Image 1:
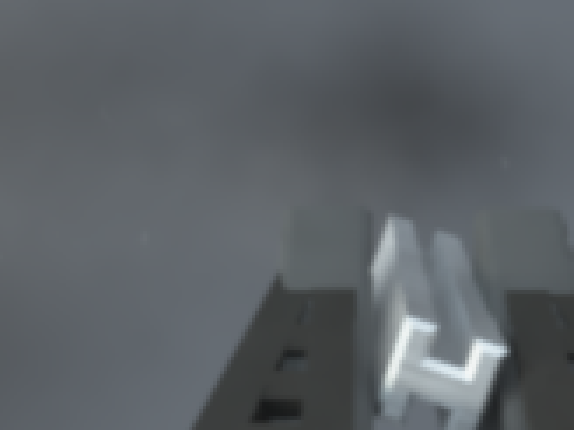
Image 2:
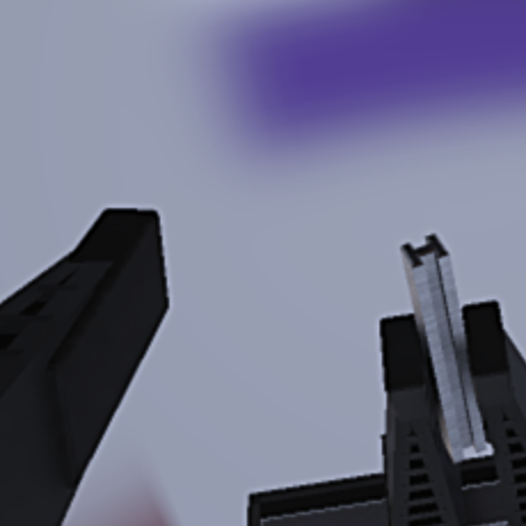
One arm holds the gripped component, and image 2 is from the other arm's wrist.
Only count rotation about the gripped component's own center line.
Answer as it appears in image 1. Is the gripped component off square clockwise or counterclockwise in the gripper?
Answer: Clockwise
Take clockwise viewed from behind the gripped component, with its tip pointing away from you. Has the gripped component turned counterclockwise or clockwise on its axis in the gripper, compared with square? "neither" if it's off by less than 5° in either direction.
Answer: Clockwise
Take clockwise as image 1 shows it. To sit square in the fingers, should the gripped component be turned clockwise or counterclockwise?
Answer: Counterclockwise
